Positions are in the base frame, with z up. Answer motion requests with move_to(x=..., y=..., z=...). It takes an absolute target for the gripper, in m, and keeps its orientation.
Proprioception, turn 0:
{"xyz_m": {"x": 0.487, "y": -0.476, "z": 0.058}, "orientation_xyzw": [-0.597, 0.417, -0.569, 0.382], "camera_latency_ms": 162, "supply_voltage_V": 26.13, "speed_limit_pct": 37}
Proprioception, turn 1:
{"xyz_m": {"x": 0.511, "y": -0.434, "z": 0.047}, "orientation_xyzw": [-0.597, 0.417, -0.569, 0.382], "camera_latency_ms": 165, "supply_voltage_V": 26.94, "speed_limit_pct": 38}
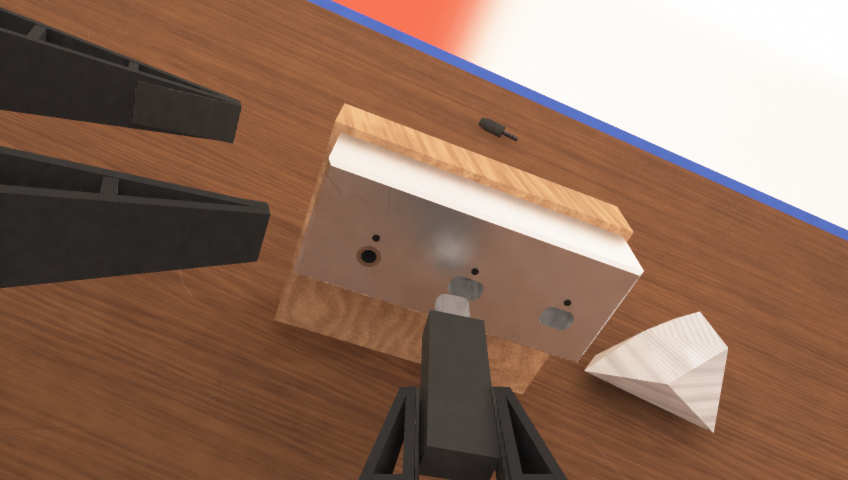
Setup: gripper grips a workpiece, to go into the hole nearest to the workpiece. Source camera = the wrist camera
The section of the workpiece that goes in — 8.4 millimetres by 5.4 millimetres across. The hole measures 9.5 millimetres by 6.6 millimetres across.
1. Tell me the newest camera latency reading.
165 ms
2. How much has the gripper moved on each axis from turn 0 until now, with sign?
{"x": 0.024, "y": 0.042, "z": -0.011}
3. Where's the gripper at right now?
{"x": 0.511, "y": -0.434, "z": 0.047}
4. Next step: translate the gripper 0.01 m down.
move_to(x=0.511, y=-0.434, z=0.037)
